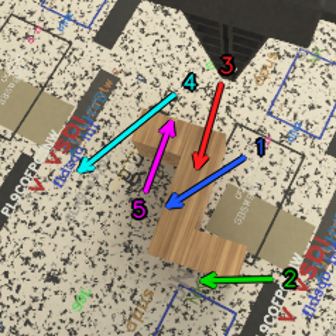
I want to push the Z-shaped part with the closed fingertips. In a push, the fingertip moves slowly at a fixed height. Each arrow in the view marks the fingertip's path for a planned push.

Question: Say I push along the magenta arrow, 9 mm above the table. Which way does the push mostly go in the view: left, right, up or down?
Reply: up

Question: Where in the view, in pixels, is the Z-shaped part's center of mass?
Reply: (189, 197)

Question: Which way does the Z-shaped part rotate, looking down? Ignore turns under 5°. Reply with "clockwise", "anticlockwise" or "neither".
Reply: clockwise
